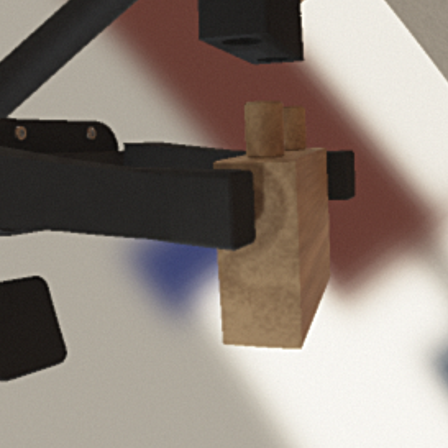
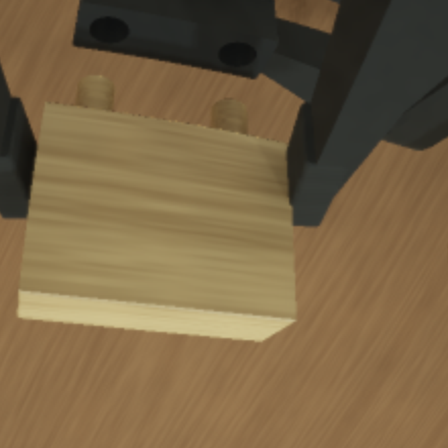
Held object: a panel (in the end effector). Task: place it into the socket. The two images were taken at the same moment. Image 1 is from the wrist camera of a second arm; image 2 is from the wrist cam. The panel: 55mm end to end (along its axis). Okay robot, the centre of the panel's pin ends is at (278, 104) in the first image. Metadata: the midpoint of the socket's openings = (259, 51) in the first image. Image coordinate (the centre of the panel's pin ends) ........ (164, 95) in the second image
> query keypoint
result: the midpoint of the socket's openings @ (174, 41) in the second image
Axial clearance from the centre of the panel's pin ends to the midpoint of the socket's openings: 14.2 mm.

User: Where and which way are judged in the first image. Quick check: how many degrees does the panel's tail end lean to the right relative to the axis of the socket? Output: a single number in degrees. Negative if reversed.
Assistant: 0
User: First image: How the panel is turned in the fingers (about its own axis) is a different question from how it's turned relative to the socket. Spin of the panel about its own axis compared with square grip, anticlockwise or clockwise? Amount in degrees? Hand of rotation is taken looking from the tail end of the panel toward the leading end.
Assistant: clockwise, 15°
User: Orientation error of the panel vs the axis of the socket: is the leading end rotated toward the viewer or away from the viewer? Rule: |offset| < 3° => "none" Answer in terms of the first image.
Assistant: none
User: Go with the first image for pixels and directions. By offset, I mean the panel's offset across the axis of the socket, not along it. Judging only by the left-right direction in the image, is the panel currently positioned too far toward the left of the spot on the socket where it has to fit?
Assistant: No
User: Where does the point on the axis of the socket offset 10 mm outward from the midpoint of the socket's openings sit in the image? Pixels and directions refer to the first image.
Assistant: (261, 89)
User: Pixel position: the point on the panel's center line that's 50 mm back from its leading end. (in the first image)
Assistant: (285, 288)
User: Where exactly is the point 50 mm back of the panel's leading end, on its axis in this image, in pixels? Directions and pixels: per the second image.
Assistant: (154, 294)
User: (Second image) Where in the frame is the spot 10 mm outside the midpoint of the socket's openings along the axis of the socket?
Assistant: (173, 72)
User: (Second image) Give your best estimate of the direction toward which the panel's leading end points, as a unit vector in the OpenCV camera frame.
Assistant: [0.02, -0.95, 0.30]
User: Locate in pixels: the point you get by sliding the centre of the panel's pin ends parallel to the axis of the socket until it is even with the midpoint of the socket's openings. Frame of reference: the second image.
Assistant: (166, 51)
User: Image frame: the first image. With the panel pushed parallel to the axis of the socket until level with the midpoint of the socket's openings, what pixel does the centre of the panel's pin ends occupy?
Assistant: (276, 51)
